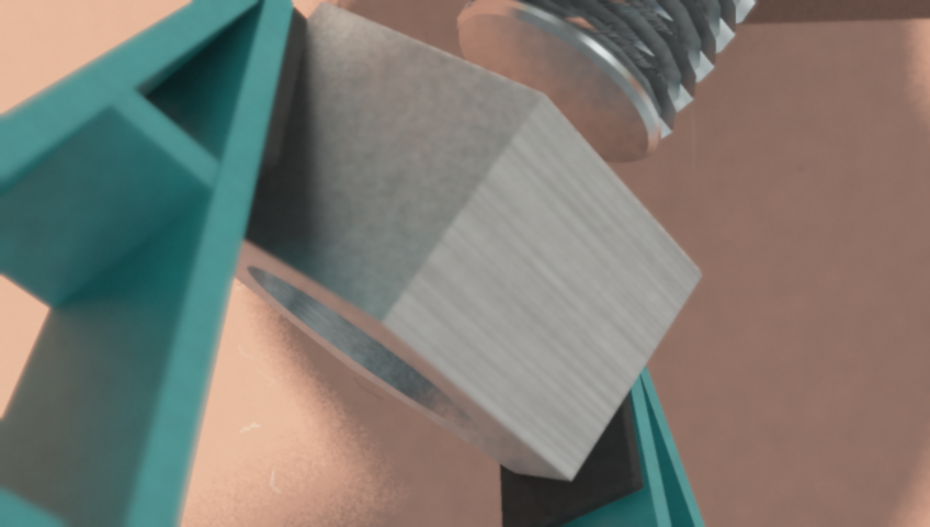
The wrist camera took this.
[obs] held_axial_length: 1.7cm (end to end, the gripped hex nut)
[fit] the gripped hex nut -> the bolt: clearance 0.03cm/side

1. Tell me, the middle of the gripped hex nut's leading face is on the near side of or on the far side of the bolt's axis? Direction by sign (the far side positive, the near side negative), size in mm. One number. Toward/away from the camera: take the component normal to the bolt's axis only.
-2.5

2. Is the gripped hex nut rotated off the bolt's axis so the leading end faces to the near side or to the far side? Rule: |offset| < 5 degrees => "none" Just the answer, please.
none
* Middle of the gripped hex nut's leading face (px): [490, 170]
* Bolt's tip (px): [551, 92]
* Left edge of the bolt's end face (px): [460, 27]
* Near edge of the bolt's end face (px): [579, 51]
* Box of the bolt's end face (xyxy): [459, 14, 648, 162]
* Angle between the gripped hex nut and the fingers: 46 degrees
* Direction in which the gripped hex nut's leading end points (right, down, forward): [0.56, -0.80, 0.22]
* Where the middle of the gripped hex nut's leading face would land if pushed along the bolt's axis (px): [554, 79]
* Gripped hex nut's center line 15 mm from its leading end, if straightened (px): [378, 329]
